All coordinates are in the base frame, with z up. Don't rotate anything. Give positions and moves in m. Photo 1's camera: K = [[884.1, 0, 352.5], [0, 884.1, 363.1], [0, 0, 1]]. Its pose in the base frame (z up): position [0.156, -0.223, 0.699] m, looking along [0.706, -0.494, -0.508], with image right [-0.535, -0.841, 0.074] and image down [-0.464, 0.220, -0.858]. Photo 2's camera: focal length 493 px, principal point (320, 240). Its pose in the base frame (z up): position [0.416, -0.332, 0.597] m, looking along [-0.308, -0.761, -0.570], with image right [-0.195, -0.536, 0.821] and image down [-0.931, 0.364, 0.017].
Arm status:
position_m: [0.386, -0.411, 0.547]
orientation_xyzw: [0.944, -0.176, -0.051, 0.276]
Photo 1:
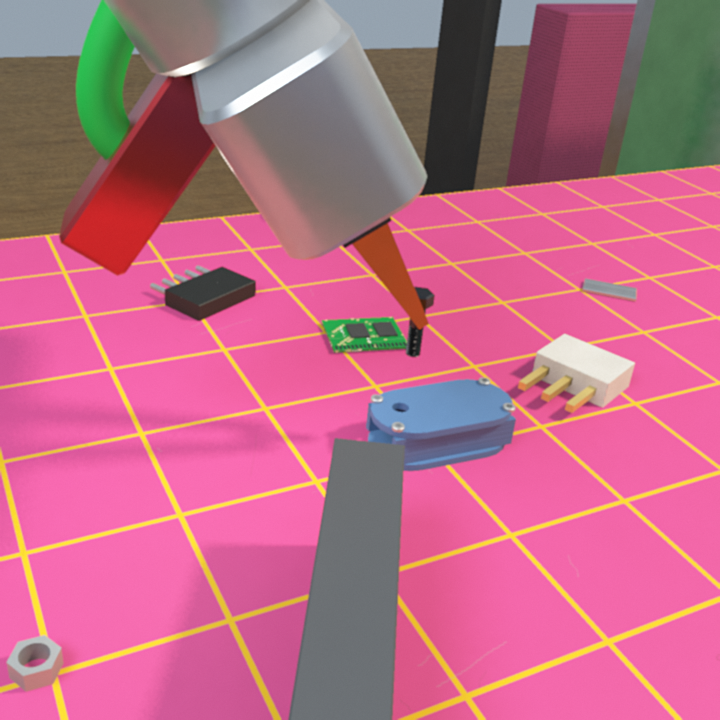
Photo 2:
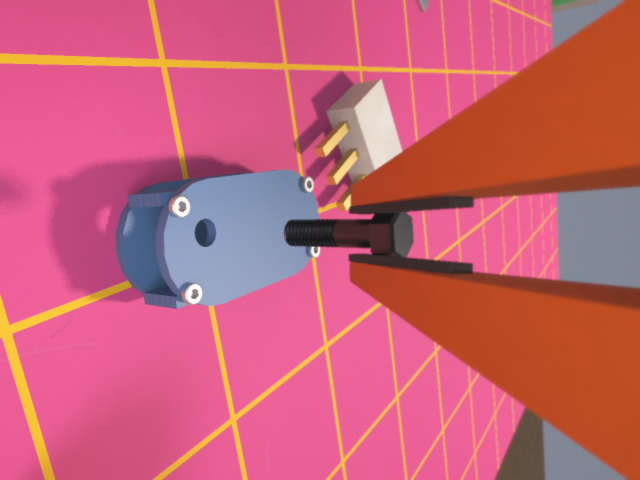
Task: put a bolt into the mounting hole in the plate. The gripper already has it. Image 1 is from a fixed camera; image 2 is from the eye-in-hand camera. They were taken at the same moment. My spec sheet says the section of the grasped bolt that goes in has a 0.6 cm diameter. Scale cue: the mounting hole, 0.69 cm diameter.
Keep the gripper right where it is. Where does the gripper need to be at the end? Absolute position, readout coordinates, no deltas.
[0.386, -0.411, 0.547]
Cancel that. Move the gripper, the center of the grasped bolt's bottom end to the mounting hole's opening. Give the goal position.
[0.387, -0.409, 0.523]
